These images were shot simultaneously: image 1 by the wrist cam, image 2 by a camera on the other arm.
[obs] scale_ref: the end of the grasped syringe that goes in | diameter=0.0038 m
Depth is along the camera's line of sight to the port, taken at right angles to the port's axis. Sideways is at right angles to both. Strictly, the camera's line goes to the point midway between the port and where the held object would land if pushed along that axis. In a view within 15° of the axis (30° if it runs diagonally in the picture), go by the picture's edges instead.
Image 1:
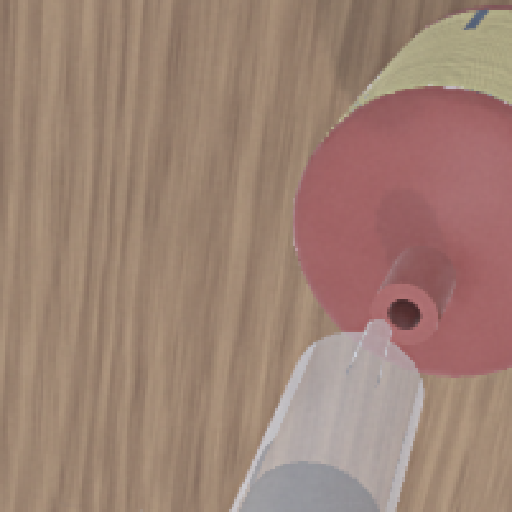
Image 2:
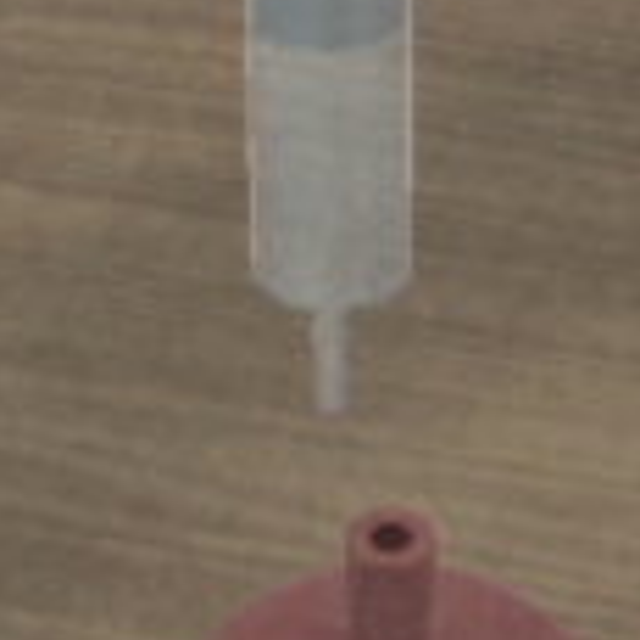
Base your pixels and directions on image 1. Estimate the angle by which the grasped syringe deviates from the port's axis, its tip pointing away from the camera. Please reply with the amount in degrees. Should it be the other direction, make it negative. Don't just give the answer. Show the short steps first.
If it were straight, the grasped syringe would be seen about 31° from end-on
It's seen about 29° from end-on
Its back end leans 31 - 29 = 2° towards the camera, so its tip points away from the camera
Answer: 2
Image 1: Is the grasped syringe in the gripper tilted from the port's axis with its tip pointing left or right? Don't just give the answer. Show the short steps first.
Tip at (379, 330)
30 mm back along its center line: (329, 470)
If it were straight, that would be at (302, 470)
The difference has a component of 24.6 px right
At about 10.31 px/mm, that's 24.6 / 10.31 = 2.4 mm
Its back end leans asin(2.4 / 30) = 5° that way, so its tip points left
Answer: Left
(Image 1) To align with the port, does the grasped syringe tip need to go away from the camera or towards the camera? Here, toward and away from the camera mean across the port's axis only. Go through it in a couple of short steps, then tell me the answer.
Image 1: tip at (379, 330), port at (404, 314)
Image 2: tip at (332, 403), port at (391, 537)
Let g be the gap along the axis, d the offset away from image 1's camera, and s the offset to the right in image 1
s ≈ -1.8 mm
In image 1 it looks 3.1 mm out along the axis: 0.5 g + 0.87 d + 0.01 s = 3.1
In image 2 it looks 12.4 mm out along the axis: 0.76 g - 0.33 d + 0.57 s = 12.4
Solving: g = 15.4 mm, d = -5.3 mm
Answer: Away
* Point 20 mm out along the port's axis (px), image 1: (364, 390)
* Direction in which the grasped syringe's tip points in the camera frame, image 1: [0.07, -0.45, 0.89]
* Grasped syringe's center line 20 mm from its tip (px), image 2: (330, 212)
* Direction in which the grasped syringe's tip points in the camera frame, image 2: [-0.01, 0.82, 0.57]
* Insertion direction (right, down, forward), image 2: [-0.01, 0.77, 0.64]
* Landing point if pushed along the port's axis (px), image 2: (334, 529)
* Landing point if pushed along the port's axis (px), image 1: (409, 275)
